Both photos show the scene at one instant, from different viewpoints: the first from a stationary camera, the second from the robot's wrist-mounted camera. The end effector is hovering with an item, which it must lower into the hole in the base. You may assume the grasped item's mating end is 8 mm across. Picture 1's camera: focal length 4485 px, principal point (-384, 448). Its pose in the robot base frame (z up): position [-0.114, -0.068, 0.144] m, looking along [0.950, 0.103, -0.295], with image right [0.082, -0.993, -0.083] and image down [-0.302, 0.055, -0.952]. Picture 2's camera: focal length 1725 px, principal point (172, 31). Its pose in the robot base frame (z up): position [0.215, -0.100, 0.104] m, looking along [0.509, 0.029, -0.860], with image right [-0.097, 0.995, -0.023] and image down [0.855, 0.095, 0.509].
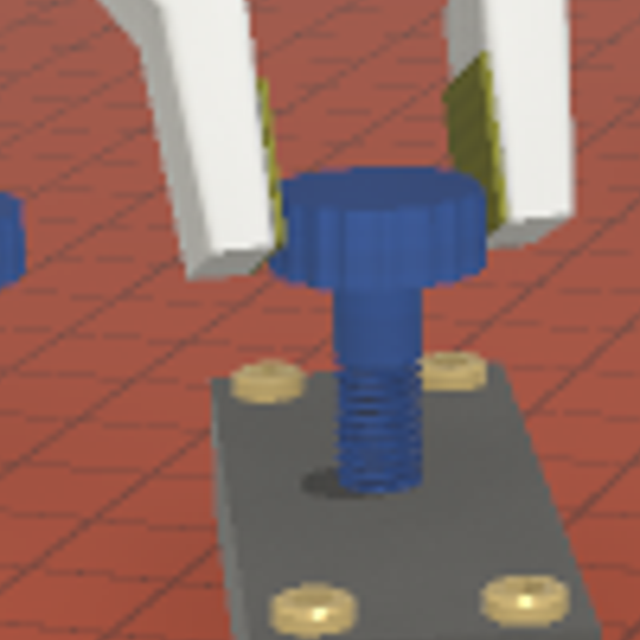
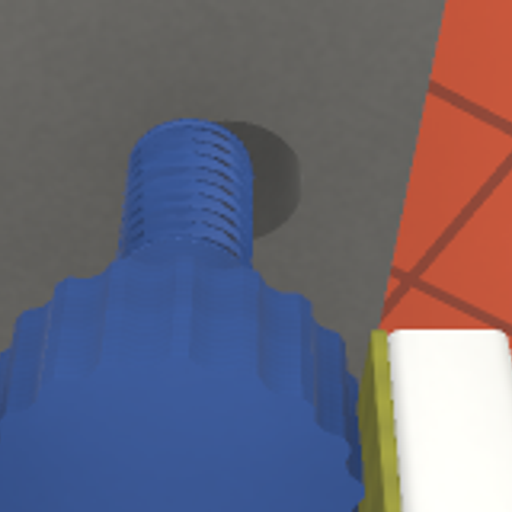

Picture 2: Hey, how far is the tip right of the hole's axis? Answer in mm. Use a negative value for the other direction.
-2.4

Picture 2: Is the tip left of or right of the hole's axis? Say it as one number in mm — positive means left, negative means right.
2.4

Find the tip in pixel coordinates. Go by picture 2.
(190, 166)

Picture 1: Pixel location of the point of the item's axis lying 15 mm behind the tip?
(377, 321)

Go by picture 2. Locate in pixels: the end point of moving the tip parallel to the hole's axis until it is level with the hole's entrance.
(190, 163)

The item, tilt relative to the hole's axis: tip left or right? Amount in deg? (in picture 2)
1.4 degrees right

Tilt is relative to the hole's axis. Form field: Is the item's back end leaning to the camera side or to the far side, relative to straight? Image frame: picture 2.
The back end leans 2.0° to the far side.

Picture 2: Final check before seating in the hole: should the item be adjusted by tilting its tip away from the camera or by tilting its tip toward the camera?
It should be adjusted by tilting its tip 2.0° away from the camera.

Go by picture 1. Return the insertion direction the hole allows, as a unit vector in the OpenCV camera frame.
[0.08, 0.95, 0.30]

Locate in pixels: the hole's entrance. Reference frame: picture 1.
(350, 482)

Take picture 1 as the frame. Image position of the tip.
(380, 481)

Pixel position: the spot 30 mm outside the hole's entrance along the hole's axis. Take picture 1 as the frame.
(338, 162)

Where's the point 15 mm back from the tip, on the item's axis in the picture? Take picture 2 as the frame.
(180, 330)

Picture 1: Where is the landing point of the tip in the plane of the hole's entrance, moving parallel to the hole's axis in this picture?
(380, 484)

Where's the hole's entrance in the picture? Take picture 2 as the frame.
(229, 183)

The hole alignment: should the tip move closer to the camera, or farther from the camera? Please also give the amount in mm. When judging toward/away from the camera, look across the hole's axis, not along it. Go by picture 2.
1.5 mm farther

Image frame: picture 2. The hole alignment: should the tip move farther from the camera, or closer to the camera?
Farther

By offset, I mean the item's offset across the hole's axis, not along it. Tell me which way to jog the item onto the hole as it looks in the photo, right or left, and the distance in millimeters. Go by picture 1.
Left, 2.6 millimeters
